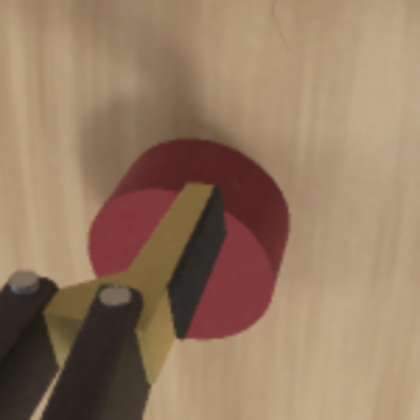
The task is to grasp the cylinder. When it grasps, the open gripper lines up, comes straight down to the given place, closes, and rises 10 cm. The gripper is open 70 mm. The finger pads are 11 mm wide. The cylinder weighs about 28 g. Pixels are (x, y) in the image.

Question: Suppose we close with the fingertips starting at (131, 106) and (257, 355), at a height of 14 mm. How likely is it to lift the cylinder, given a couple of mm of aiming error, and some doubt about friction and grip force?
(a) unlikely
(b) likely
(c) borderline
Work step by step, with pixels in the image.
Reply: Way in: clear.
The fingers overlap it by 9 mm from their tips.
Width at the pads: 40 mm
Once gripped, the pads press on it head-on.
Weight: about 28 g
Center of mass: (191, 240), 2 mm horizontally from the middle of where it's gripped
The pads can hold that.
Answer: b
